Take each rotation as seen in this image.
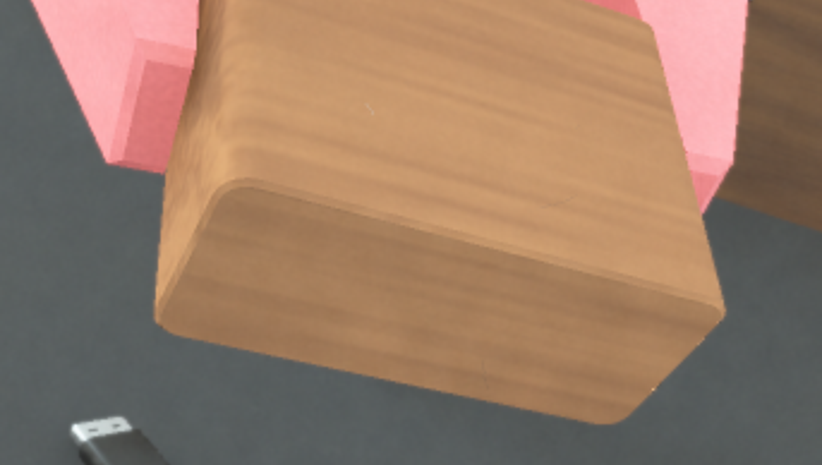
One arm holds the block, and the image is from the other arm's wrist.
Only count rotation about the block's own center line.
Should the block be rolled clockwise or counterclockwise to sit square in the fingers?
counterclockwise

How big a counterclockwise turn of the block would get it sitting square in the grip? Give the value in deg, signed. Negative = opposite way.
6
